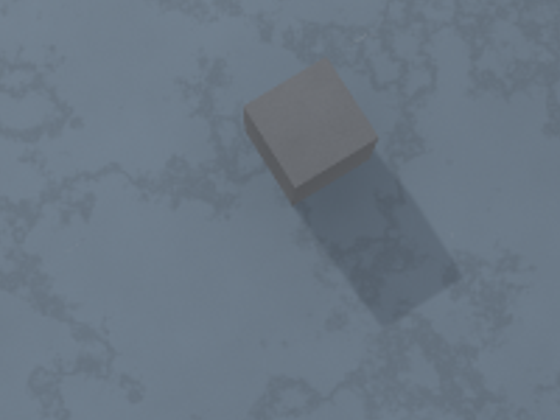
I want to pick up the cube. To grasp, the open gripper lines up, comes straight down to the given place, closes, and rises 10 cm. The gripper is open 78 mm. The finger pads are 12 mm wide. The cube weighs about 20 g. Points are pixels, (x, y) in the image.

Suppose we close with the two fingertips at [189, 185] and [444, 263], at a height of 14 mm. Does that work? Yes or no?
No
